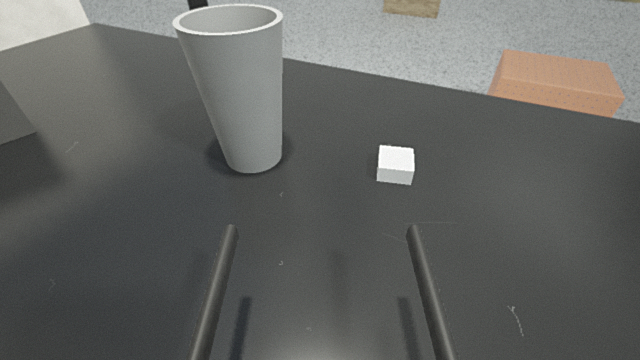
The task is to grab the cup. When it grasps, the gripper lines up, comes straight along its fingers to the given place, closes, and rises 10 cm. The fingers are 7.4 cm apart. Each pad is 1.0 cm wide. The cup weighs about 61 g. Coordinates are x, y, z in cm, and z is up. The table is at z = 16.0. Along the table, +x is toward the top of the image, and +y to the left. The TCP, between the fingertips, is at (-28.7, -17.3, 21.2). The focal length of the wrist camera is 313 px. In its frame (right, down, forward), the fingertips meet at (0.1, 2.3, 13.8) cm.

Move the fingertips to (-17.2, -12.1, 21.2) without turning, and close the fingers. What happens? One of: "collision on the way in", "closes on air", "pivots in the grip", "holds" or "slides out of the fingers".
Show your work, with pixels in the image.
Open fingertips: (196, 103) and (300, 103)
Their height above the table: 5.2 cm
Way in: clear.
The fingers overlap it by 2.0 cm from their tips.
Width at the pads: 5.2 cm
Once gripped, the pads press on it about 20° from head-on.
Weight: about 61 g
Center of mass: (243, 98)
The pads can hold that.
Answer: holds

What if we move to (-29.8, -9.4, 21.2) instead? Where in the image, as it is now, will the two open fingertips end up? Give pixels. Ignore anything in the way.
(43, 253) and (221, 253)

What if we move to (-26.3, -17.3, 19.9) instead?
(251, 212) and (392, 212)

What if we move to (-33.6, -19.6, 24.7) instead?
(268, 300) and (567, 301)

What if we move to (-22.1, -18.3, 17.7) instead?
(281, 186) and (391, 186)

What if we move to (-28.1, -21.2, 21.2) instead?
(327, 221) and (491, 221)

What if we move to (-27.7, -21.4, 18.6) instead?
(330, 247) and (472, 247)

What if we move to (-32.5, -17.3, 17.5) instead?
(236, 356) and (409, 357)

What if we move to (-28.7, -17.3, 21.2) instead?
(238, 231) and (406, 231)
